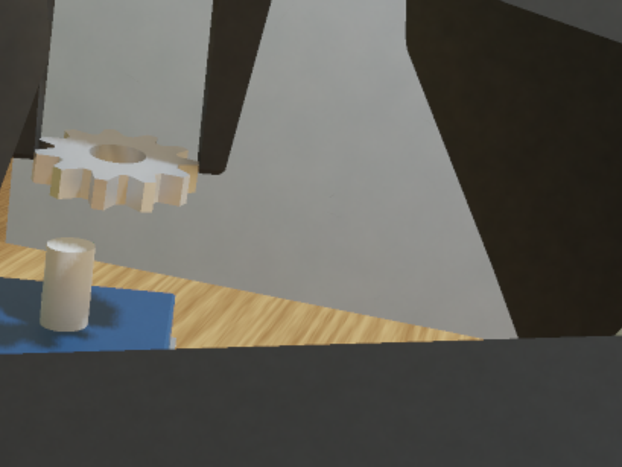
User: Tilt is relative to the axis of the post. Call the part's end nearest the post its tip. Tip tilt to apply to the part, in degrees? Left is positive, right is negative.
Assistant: -2°

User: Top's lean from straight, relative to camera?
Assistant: 5° toward the camera.

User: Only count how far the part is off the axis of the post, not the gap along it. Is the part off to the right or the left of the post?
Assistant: It's off to the right.

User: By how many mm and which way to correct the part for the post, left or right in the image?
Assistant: 9.3 mm left

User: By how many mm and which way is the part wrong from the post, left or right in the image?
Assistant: 9.3 mm right

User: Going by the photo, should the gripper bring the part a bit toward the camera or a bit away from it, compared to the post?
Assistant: A bit away from the camera, 10.1 mm.

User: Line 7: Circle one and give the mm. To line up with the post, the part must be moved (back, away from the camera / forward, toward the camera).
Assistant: Back, away from the camera, 10.1 mm

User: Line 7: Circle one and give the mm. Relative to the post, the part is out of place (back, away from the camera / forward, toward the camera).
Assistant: Forward, toward the camera, 10.1 mm
